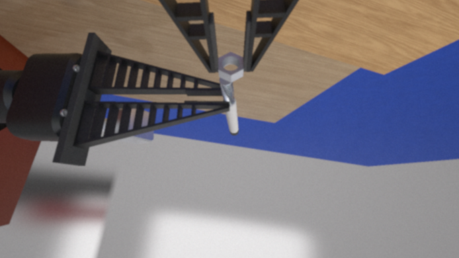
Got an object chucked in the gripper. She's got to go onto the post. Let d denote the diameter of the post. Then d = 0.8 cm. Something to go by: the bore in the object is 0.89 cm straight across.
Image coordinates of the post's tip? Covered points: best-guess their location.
(225, 79)
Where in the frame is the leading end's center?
(230, 71)
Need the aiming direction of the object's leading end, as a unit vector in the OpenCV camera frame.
[0.05, 0.36, 0.93]
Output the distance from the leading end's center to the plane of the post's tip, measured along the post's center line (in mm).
9.0
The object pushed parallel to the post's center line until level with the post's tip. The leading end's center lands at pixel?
(231, 79)
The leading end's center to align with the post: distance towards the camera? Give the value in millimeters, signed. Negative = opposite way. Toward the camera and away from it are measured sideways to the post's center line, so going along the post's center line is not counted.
-0.4
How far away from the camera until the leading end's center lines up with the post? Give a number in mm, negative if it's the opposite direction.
0.4
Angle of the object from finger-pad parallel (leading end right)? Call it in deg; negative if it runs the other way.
0.0
